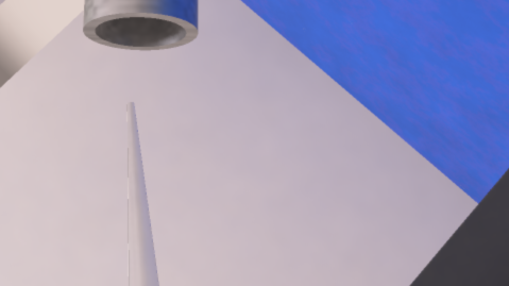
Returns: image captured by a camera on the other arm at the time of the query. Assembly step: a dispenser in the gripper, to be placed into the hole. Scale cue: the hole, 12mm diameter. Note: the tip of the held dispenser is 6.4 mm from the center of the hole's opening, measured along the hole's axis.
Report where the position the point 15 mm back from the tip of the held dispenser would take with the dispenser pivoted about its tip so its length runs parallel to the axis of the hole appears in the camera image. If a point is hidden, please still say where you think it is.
(127, 209)
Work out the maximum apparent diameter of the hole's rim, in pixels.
91
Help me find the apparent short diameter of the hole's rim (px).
30
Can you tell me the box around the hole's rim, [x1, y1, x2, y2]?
[94, 17, 186, 46]
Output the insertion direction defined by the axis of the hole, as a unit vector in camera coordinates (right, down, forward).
[0.01, -0.95, 0.30]
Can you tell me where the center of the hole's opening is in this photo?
(140, 32)
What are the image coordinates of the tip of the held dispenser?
(130, 103)
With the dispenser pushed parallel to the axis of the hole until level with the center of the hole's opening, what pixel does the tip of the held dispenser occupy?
(131, 61)
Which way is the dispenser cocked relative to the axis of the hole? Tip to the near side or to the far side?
far side
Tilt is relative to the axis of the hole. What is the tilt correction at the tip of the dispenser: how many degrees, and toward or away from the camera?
9° toward the camera
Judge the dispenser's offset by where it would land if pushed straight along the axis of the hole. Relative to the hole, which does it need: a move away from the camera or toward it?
toward
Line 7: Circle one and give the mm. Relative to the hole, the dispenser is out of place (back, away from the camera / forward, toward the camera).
Back, away from the camera, 13 mm
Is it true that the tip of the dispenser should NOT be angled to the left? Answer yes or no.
yes
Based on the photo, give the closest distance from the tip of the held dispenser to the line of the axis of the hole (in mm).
13
